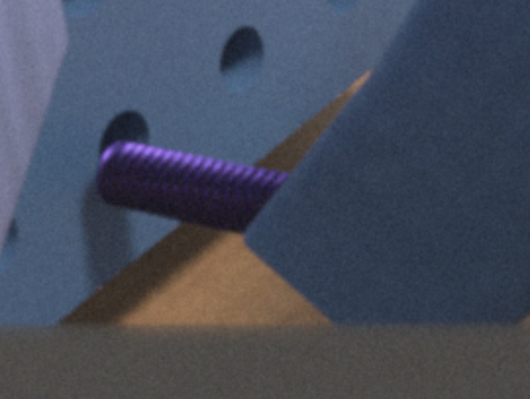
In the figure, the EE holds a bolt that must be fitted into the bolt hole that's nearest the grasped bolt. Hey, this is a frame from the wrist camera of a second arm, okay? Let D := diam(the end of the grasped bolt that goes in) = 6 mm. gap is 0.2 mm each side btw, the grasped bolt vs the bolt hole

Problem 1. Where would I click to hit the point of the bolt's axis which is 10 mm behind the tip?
x=201, y=191
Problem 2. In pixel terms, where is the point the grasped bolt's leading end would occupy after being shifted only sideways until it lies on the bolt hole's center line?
x=143, y=150
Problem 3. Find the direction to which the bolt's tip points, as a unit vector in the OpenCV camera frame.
[-0.83, -0.11, 0.55]
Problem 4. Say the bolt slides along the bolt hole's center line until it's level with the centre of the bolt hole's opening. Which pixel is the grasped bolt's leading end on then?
x=98, y=167
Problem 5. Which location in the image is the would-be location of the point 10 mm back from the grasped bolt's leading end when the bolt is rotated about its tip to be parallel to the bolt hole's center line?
x=202, y=197
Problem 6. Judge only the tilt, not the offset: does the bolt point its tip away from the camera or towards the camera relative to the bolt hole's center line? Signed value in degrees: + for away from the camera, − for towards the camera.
+2
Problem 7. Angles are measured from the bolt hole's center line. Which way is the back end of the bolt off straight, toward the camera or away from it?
Toward the camera, by 2°.
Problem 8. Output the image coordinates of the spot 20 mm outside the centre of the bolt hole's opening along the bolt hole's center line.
x=296, y=192
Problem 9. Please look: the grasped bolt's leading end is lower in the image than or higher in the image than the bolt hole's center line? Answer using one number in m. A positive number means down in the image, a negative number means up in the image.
+0.0026
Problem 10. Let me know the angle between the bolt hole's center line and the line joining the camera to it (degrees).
48
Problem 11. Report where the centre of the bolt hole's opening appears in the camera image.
x=124, y=145
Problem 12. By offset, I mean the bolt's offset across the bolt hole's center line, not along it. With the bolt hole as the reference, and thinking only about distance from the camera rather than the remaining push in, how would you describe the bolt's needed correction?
Further from the camera
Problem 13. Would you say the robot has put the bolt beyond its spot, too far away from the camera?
No
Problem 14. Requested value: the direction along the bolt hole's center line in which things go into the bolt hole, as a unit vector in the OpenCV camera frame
[-0.84, -0.17, 0.52]
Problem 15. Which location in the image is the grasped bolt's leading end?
x=117, y=173
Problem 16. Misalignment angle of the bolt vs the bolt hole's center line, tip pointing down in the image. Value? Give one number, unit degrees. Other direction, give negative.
+3
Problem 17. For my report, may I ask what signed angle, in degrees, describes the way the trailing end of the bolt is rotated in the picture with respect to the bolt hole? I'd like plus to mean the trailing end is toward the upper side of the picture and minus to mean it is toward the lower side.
+3°
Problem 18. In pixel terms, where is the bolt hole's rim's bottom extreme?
x=113, y=179
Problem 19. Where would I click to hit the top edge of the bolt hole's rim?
x=135, y=110
